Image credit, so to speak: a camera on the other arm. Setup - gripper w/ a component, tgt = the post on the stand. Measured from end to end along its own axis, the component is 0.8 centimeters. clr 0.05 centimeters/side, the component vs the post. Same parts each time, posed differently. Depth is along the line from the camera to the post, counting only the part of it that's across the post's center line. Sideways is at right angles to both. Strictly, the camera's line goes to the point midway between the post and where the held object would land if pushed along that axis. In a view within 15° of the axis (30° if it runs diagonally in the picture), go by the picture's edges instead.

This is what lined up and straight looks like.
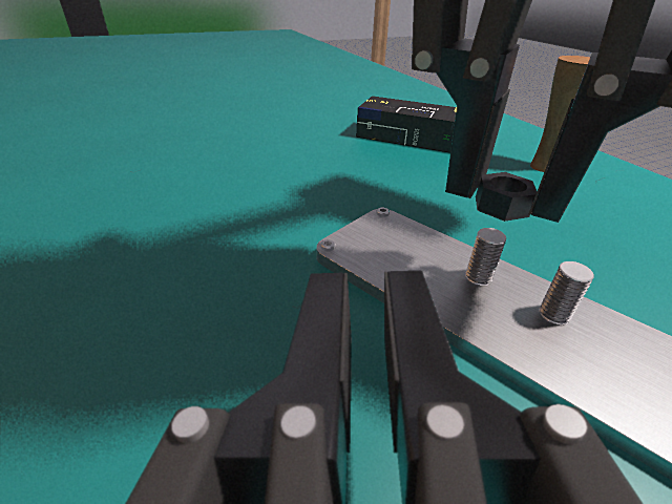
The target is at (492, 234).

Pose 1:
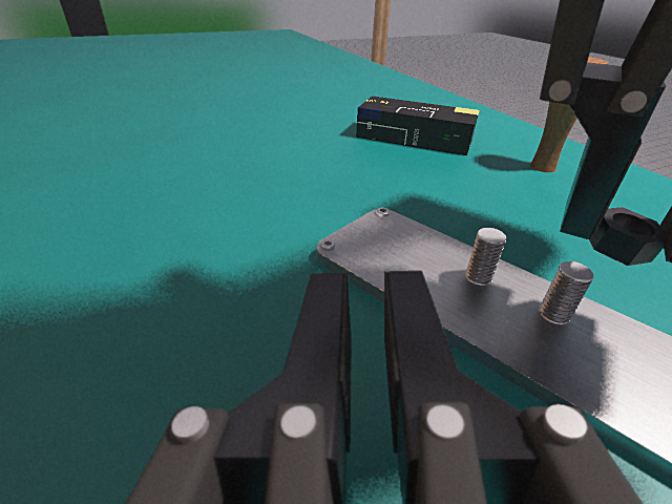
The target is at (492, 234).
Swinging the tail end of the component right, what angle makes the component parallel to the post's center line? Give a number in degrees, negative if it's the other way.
-5.8

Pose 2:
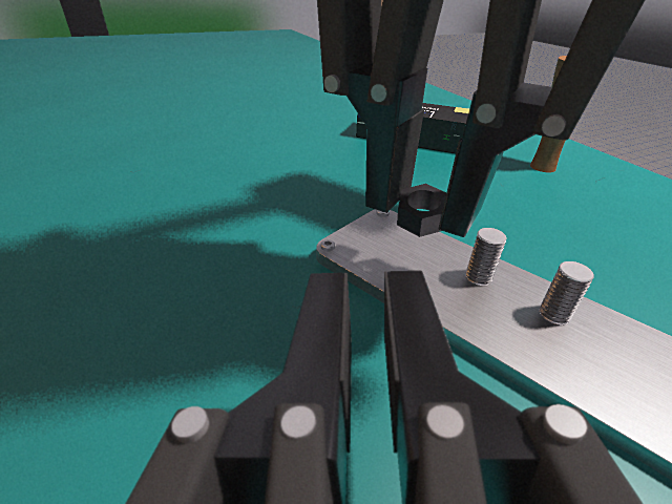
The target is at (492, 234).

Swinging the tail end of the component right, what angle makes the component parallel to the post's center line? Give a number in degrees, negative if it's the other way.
0.8

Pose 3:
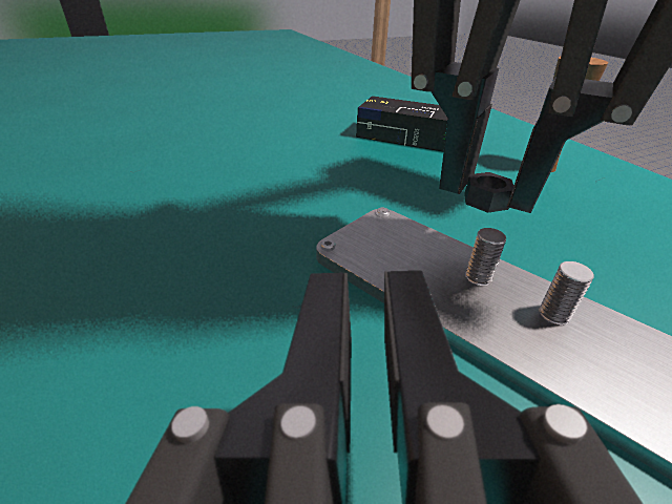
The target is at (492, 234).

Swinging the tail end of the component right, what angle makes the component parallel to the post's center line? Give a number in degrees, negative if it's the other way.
0.0
